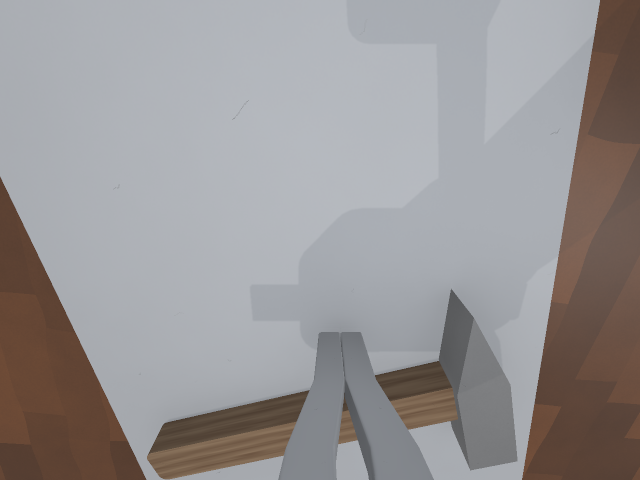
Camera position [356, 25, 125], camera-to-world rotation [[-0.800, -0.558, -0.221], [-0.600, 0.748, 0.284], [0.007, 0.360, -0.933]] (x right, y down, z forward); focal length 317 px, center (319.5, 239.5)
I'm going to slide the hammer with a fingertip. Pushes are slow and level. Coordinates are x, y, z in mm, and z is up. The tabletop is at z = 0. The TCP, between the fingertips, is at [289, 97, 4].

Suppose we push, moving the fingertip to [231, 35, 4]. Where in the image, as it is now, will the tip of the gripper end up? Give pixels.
[526, 314]

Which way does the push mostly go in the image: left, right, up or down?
right

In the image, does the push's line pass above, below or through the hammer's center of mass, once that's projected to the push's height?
Above it

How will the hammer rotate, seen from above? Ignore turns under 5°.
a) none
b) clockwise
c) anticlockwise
b

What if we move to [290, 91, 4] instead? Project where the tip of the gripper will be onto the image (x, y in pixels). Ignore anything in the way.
[346, 331]

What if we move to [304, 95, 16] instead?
[316, 340]

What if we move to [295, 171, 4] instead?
[244, 428]
